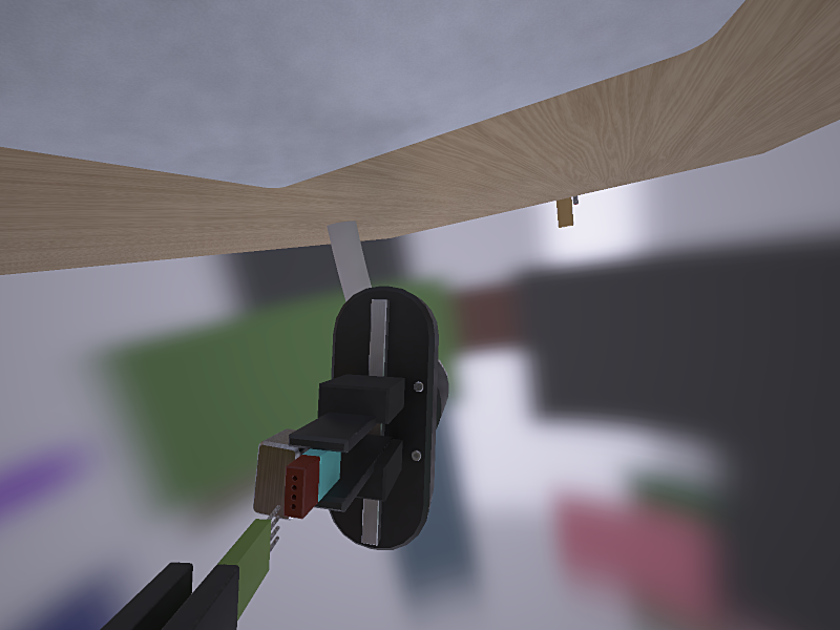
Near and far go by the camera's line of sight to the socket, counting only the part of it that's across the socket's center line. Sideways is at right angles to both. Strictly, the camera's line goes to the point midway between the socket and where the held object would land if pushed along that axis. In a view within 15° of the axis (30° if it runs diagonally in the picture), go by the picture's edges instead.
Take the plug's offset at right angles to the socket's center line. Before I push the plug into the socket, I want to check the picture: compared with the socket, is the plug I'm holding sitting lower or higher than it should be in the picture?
lower
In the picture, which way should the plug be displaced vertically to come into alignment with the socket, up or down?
Up
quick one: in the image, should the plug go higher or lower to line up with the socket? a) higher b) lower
a
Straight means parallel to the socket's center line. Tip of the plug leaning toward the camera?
No
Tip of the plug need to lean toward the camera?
Yes
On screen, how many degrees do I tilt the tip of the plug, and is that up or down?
7°, down
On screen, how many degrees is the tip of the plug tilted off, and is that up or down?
7°, up
